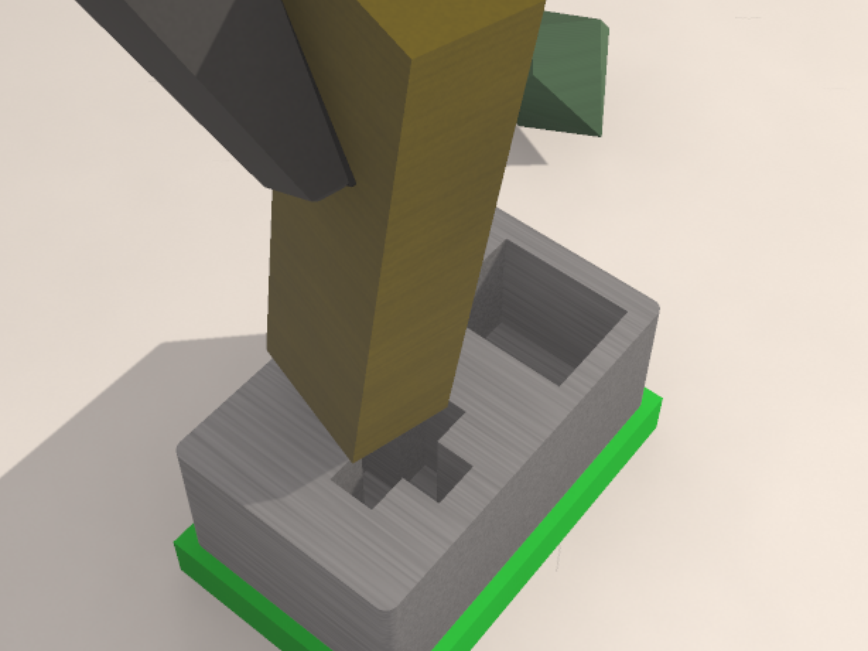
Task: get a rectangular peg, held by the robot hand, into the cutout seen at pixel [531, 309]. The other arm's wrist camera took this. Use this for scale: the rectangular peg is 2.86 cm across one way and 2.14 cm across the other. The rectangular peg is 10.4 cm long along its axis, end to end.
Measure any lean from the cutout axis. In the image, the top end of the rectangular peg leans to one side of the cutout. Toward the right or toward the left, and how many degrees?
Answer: Toward the right, 6°
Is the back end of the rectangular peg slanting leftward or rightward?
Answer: It slants rightward.
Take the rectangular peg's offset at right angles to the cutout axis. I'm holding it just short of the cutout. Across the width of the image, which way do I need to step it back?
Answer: To the right.
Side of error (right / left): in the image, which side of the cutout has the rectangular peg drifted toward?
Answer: Left
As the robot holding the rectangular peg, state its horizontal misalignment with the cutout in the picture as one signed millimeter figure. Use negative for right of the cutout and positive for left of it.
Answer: +34.0 mm
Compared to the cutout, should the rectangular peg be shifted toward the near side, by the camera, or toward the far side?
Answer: Toward the far side, 24.5 mm.
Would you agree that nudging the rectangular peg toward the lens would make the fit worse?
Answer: Yes
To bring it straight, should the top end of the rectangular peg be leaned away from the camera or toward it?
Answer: Lean it 4 degrees away from the camera.
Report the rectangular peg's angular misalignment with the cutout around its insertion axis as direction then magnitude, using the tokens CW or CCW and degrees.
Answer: CW 14
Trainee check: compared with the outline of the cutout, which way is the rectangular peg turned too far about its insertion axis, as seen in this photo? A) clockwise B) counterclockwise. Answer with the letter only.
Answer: A
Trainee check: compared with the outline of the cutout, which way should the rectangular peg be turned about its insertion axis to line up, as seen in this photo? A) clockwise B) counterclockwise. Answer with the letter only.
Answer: B
